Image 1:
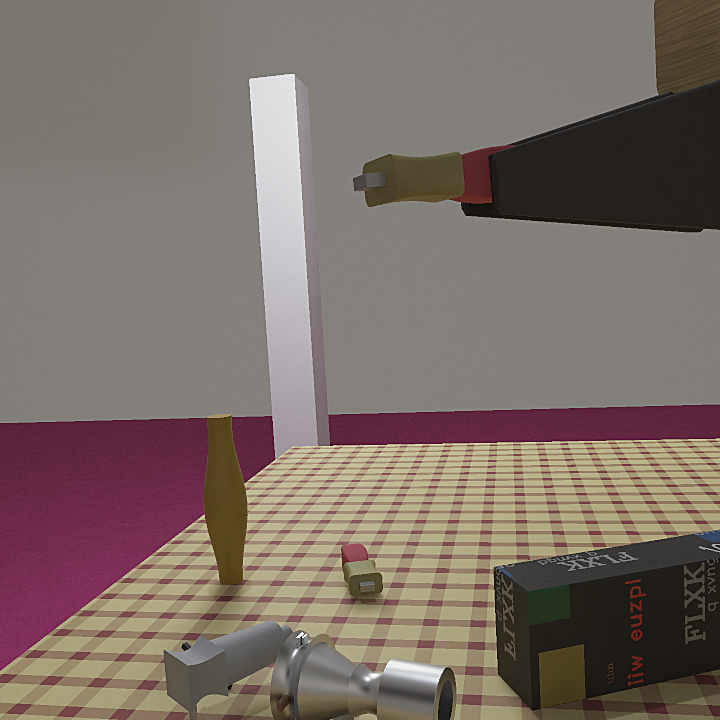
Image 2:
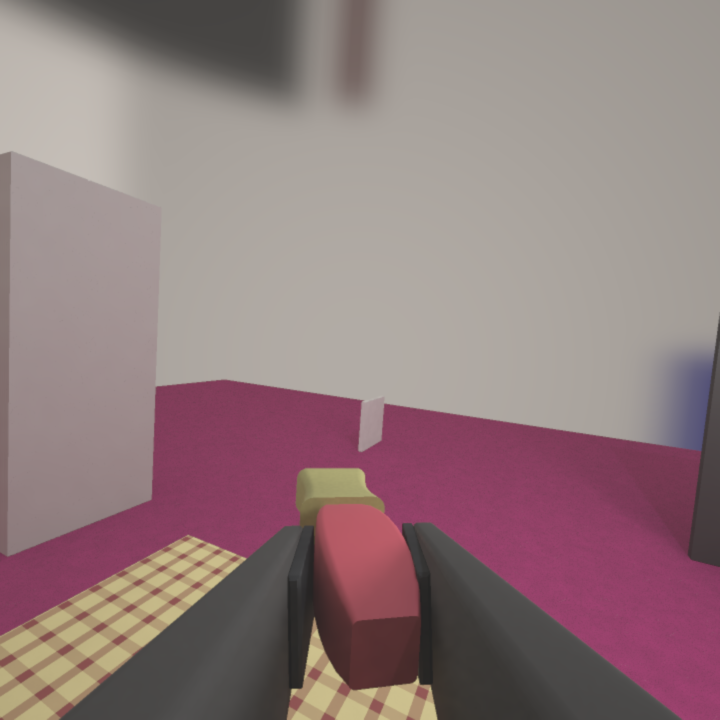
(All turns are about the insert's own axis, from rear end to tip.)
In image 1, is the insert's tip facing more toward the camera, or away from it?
Toward
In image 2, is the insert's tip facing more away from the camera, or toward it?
Away
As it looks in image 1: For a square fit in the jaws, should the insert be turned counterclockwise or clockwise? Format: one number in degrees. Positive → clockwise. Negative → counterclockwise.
5
